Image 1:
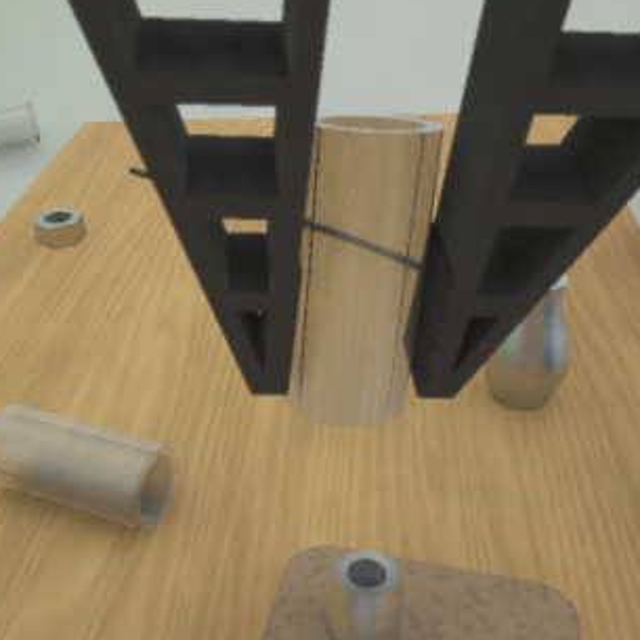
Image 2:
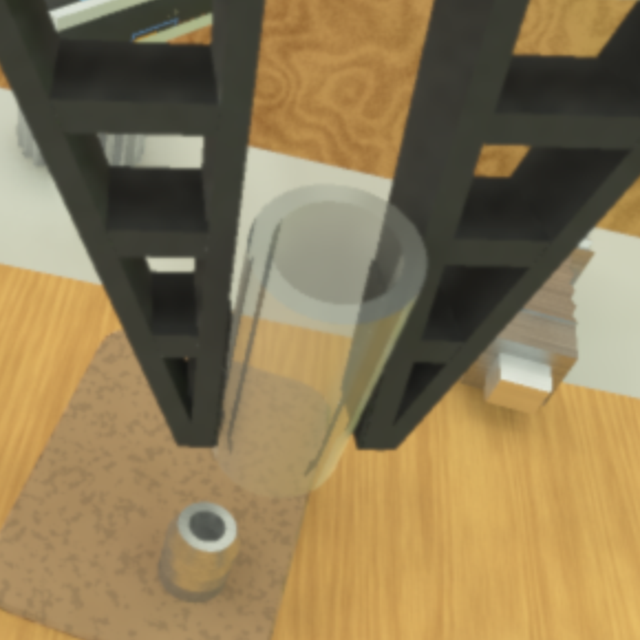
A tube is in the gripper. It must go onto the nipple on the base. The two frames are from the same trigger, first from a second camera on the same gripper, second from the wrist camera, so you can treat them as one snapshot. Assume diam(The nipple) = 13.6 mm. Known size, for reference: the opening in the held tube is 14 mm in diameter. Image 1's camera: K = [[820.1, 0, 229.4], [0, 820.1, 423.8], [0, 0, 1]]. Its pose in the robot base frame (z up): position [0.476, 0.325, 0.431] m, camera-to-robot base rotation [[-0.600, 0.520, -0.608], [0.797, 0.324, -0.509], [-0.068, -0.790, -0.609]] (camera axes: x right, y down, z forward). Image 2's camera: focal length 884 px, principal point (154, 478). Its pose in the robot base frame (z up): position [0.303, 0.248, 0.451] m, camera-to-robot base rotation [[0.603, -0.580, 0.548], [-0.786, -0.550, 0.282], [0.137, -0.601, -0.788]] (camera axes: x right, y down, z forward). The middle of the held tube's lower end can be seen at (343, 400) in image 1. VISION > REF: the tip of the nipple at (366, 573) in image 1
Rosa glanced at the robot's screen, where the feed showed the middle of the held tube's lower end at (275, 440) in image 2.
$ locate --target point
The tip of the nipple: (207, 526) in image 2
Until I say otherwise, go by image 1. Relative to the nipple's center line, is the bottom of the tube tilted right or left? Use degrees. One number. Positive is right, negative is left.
-4
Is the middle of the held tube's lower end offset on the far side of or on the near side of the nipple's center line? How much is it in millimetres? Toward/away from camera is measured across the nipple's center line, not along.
Far side, 5.8 mm
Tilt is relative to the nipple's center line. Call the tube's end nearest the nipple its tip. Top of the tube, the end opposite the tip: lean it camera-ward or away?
Camera-ward
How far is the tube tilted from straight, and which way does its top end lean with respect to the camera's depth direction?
11 degrees, top end away from the camera
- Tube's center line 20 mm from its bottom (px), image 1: (356, 274)
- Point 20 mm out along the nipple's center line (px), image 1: (370, 486)
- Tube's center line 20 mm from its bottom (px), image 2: (300, 362)
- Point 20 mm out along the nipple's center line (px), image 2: (230, 456)
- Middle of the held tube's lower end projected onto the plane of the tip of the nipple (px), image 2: (229, 558)
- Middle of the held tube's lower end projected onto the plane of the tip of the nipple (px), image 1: (340, 546)
